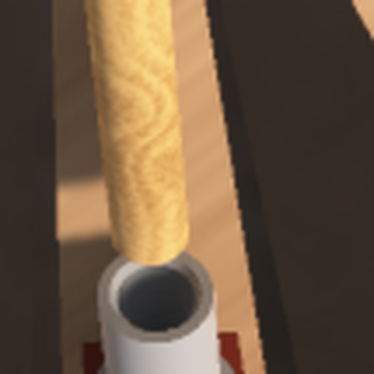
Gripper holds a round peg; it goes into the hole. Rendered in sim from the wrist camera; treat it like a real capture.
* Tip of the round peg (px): [149, 233]
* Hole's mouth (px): [155, 292]
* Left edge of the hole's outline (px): [116, 295]
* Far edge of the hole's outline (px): [152, 260]
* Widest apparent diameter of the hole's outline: 79 px
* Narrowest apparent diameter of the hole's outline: 66 px
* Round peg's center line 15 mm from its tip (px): [138, 118]
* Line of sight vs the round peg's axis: 43°
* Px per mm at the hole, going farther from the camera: 8.1
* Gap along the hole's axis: 8.2 mm
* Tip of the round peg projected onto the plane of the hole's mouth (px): [155, 292]
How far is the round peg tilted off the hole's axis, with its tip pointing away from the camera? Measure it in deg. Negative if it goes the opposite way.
0
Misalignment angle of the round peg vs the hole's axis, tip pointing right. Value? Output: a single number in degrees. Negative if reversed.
0
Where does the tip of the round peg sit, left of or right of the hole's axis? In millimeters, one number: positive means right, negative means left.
0.0
